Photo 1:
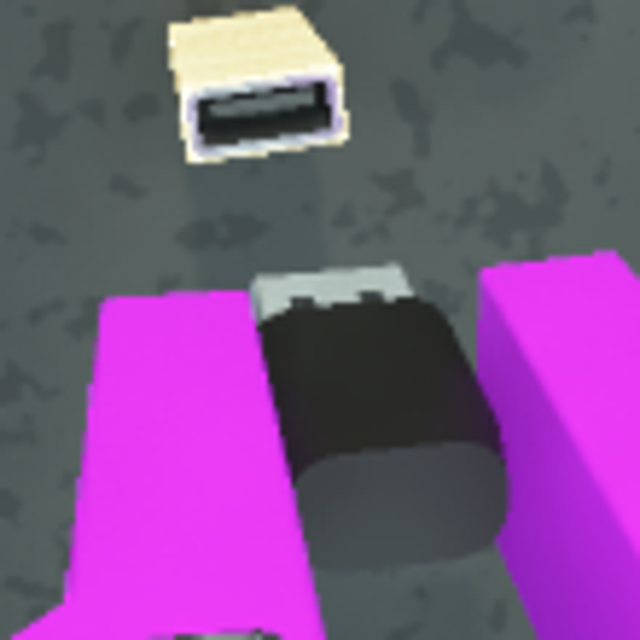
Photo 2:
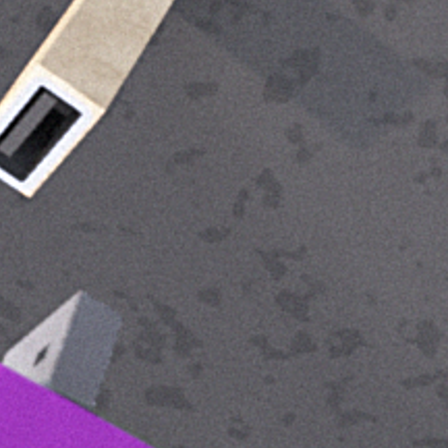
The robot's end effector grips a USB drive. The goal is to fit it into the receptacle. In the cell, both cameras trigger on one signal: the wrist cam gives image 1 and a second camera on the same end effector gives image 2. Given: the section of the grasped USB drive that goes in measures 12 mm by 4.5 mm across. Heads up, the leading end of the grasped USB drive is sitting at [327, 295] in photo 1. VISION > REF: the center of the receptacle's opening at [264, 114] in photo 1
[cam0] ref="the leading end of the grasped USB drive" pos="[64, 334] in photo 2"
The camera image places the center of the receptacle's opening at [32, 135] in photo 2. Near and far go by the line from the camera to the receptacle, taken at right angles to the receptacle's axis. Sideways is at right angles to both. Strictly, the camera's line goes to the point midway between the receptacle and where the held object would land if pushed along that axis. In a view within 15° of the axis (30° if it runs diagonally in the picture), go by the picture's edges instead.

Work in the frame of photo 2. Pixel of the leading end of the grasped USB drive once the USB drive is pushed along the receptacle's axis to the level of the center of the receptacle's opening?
[141, 192]
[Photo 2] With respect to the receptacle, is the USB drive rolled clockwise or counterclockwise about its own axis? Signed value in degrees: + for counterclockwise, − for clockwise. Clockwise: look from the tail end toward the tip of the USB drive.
-4
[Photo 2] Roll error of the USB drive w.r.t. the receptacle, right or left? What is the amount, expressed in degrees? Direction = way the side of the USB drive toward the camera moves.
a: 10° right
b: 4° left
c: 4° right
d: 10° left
c
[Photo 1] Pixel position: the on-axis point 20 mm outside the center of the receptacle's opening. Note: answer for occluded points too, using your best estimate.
[285, 162]
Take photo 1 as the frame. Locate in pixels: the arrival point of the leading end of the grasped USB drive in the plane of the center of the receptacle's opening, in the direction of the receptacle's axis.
[300, 229]
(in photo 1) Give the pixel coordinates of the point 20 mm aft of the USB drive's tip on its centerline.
[365, 408]
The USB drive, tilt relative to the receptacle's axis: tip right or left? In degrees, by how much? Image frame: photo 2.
7° left
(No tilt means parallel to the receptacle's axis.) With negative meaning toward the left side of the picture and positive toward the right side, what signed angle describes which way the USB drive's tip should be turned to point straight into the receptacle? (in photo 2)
+7°
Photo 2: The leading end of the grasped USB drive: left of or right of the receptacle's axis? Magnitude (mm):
12 mm right
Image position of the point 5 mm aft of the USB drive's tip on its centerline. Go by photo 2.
[49, 376]
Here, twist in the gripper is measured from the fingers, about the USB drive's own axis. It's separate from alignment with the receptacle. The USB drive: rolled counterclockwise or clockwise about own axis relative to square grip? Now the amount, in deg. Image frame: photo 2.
0°
